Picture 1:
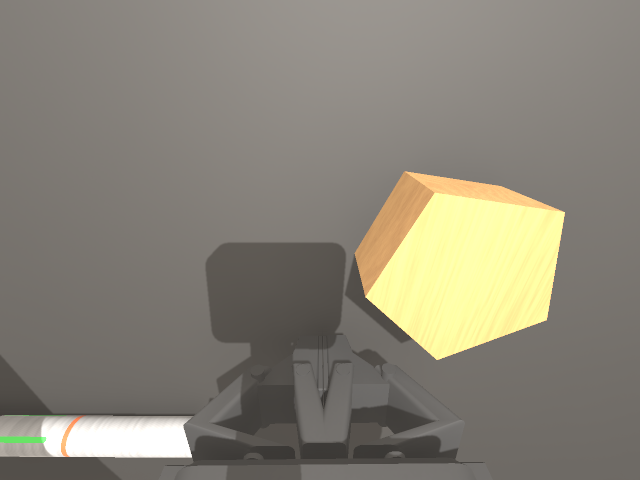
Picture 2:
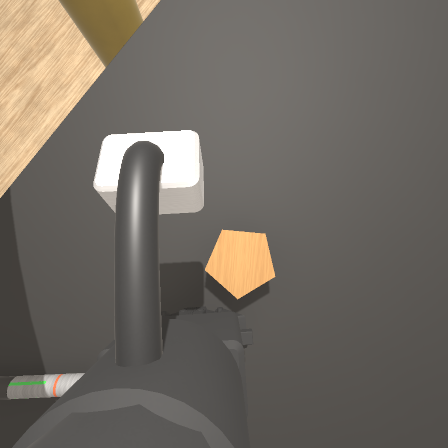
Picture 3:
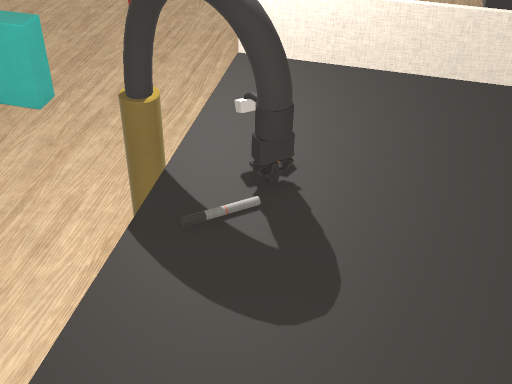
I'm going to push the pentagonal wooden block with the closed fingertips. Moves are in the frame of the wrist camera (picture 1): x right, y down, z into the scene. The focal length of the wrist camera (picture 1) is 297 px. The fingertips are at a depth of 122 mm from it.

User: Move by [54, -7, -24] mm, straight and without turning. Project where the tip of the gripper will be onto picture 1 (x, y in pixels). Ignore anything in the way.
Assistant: [488, 359]

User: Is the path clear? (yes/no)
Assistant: no
